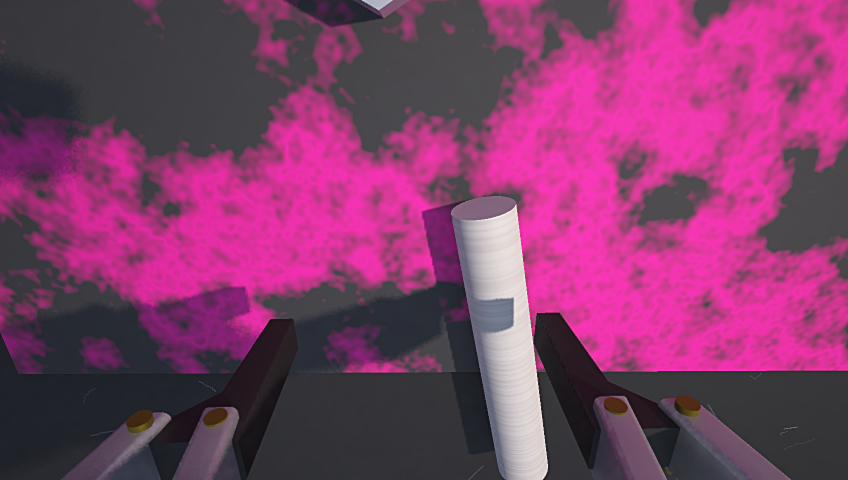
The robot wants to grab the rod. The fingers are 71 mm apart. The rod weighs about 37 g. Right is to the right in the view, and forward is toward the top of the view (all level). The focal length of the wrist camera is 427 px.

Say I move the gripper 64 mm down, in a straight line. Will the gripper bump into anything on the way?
Yes
